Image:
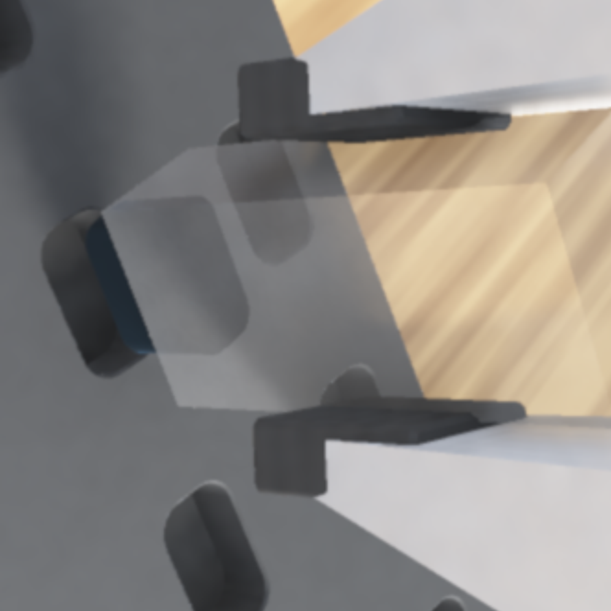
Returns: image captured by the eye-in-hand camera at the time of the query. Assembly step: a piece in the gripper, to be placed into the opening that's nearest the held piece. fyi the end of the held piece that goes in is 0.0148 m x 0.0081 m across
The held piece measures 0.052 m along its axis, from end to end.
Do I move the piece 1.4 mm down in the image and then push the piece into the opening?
No. Tilt the piece's back end 10° towards the camera, pivoting on its leading end. Turn it 2° clockwise, as seen from its back end. Then make that move, and push it straight in.

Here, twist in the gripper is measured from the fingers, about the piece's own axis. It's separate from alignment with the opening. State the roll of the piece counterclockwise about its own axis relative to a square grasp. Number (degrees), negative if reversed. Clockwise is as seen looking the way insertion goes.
26

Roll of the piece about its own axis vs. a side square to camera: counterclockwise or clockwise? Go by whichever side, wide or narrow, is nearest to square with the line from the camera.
Counterclockwise
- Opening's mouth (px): (101, 292)
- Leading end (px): (128, 277)
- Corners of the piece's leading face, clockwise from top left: (78, 232), (128, 196), (175, 318), (129, 358)
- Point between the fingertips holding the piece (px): (308, 273)
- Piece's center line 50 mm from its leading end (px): (589, 265)
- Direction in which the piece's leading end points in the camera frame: [-0.78, 0.06, 0.63]
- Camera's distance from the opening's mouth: 15.0 cm
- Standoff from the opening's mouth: 5.4 mm
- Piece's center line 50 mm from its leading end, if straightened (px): (527, 260)
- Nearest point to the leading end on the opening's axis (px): (132, 291)
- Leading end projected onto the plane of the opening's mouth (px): (97, 278)
